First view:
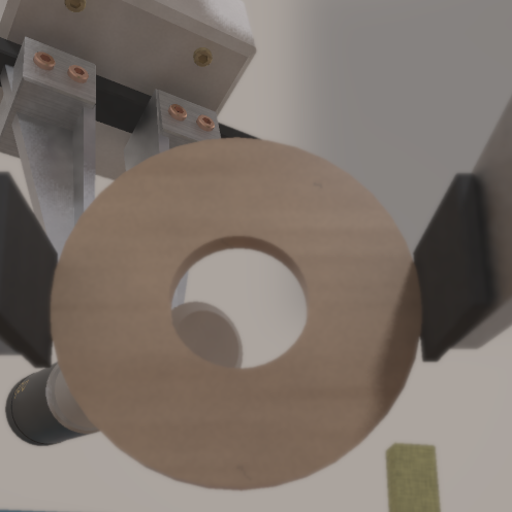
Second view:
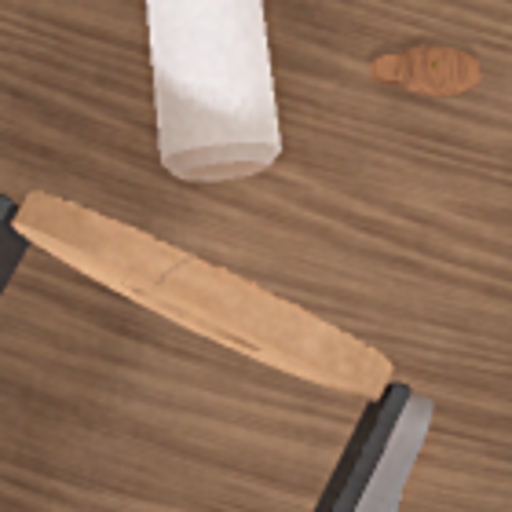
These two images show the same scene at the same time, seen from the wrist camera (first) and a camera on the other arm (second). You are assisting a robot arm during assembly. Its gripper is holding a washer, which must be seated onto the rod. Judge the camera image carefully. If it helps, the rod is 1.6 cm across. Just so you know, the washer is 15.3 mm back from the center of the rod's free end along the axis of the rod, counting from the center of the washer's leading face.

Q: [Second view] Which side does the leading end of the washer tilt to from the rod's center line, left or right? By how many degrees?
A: 32° right

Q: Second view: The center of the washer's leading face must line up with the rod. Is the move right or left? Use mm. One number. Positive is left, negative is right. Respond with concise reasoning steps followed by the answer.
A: Leading end at [208, 287], rod at [222, 171]
Gap along the axis ≈ 15.3 mm
Pushed straight on, it lands at [197, 171]
Its miss has a component of 25.4 px left
Scale that way ≈ 7.61 px/mm
Offset = 25.4 / 7.61 = 3.3 mm
Final answer: -3.3

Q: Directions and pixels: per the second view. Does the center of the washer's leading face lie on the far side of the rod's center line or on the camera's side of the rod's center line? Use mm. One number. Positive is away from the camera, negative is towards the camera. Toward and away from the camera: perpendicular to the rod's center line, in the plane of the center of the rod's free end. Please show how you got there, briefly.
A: The second view: leading end at [208, 287], rod at [222, 171]
The first view: leading end at [239, 310], rod at [207, 346]
Let g be the gap along the axis, d the offset away from the second view's camera, and s the offset to the right in the second view
s ≈ -3.3 mm
In the second view it looks 14.7 mm out along the axis: 0.98 g + 0.19 d = 14.7
In the first view it looks -3.1 mm across the axis (down is positive): 0.89 d + 0.45 s = -3.1
Solving: g = 15.4 mm, d = -1.8 mm
Final answer: -1.8

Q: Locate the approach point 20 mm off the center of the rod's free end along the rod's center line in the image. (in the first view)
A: [276, 319]

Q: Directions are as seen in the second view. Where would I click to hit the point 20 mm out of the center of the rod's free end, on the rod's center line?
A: [237, 320]

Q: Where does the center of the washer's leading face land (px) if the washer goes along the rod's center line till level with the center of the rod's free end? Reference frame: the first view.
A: [189, 332]
